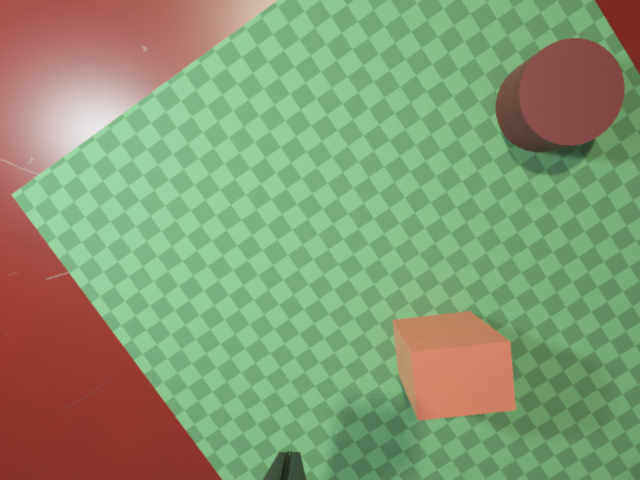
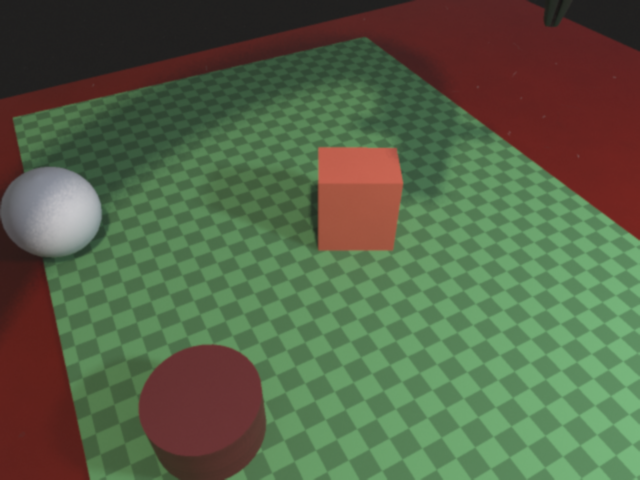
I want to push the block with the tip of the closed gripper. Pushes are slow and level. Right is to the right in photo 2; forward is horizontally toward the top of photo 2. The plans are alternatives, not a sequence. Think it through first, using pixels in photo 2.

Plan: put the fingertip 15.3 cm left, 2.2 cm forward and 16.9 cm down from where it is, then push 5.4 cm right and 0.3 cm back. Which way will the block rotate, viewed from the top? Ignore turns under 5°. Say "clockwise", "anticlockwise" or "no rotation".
Center of mass: (356, 200)
Path: (272, 231) to (342, 235)
Looking along the push, its line passes 2.1 cm right of the center of mass.
Pushing on the right turns it counterclockwise.
Answer: anticlockwise

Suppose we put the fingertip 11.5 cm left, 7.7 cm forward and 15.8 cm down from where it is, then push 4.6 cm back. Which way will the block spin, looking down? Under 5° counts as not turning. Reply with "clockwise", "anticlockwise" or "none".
Center of mass: (356, 200)
Path: (322, 176) to (322, 213)
Looking along the push, its line passes 2.6 cm right of the center of mass.
Pushing on the right turns it counterclockwise.
Answer: anticlockwise

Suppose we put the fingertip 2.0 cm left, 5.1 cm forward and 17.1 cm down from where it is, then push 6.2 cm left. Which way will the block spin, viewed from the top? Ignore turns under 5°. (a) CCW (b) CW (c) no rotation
Center of mass: (356, 200)
Path: (439, 209) to (363, 209)
Looking along the push, its line passes 1.2 cm right of the center of mass.
Pushing on the right turns it counterclockwise.
Answer: a

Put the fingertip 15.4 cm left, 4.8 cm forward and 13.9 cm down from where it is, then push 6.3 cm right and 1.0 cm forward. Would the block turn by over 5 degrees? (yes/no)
Center of mass: (356, 200)
Path: (271, 179) to (352, 171)
Looking along the push, its line passes 1.9 cm left of the center of mass.
Pushing on the left turns it clockwise.
Answer: yes

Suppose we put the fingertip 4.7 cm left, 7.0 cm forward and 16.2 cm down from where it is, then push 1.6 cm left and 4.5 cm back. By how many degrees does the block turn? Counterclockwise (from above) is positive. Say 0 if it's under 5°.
Center of mass: (356, 200)
Path: (404, 185) to (390, 222)
Looking along the push, its line passes 2.8 cm left of the center of mass.
Pushing on the left turns it clockwise.
Answer: -45

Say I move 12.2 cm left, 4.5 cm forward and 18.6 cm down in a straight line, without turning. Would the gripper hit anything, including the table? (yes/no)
Path of the gripper's tip: (550, 25) to (312, 227)
Height above the table: 18.5 cm to -0.1 cm
After 14.5 cm, a finger hits the block at (375, 172).
Answer: yes
